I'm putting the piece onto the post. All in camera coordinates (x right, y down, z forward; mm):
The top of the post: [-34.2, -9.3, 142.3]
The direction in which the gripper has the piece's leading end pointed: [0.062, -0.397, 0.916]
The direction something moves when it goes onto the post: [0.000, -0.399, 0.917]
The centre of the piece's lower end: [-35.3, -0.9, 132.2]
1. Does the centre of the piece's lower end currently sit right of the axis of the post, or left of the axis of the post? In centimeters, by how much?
Left, 0.12 cm
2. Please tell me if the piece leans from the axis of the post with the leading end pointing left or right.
Right
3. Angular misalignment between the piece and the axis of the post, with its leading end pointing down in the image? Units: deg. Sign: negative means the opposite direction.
0
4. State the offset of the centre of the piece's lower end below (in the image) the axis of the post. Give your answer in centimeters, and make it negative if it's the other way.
0.37
